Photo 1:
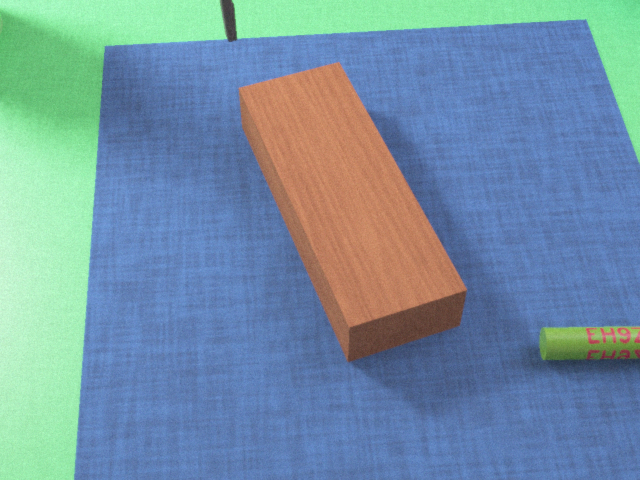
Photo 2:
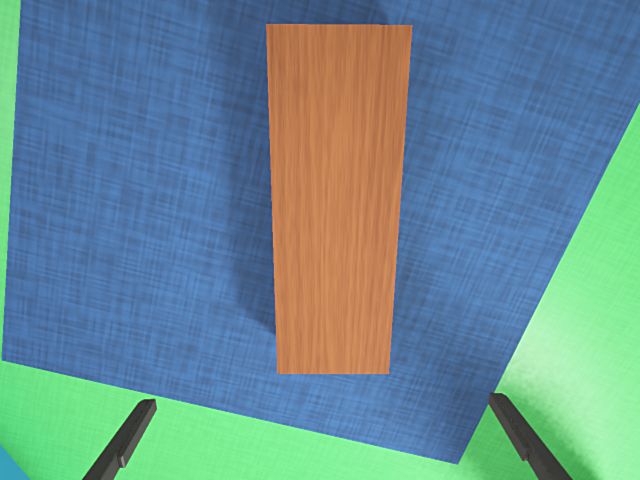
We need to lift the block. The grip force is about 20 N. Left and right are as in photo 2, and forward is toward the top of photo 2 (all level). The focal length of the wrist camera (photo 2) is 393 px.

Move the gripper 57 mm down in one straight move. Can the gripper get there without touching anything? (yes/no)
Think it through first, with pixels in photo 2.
Path of the gripper's tip: [322, 400] to [321, 312]
Height above the table: 118 mm to 61 mm
Nothing is in the way.
Answer: yes

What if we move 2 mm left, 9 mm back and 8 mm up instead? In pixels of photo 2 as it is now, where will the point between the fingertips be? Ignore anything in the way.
[316, 445]

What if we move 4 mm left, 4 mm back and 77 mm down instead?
[313, 299]

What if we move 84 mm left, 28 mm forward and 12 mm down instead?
[51, 299]

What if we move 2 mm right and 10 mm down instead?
[329, 380]
